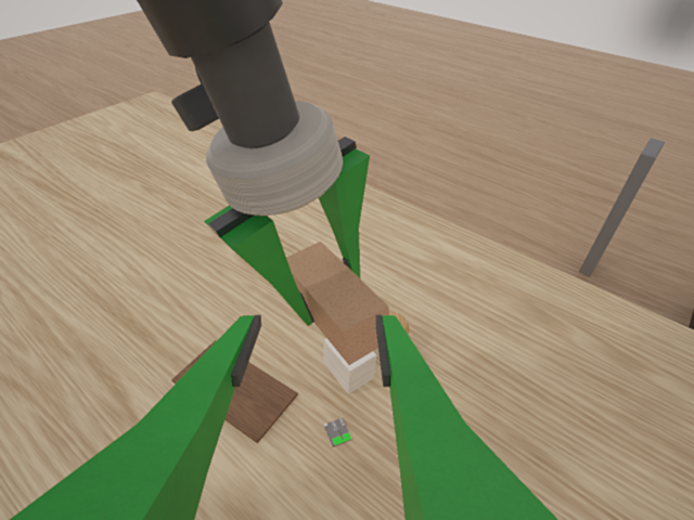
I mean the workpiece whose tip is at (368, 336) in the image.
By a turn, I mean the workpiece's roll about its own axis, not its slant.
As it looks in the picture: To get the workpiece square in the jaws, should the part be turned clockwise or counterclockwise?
counterclockwise
